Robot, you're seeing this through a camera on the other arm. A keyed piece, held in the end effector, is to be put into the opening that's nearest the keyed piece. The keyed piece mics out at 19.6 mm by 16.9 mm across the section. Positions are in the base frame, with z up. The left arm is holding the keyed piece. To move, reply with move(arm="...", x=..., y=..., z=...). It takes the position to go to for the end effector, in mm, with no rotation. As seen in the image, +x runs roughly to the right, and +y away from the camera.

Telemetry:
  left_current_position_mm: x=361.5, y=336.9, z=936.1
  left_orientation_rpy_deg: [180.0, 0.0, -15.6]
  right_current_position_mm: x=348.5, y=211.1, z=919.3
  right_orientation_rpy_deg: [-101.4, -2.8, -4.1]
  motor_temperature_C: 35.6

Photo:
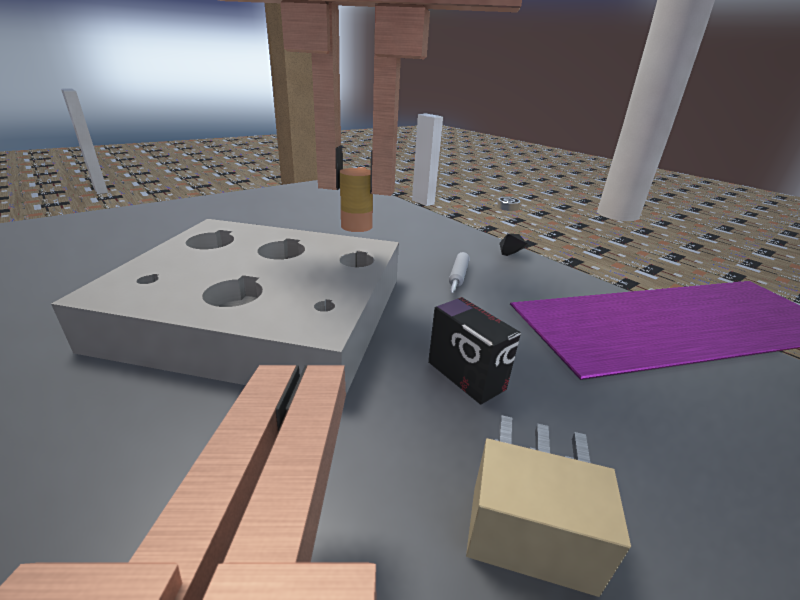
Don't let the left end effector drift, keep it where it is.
move(arm="left", x=361.5, y=336.9, z=936.1)
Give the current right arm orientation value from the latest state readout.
[-101.4, -2.8, -4.1]
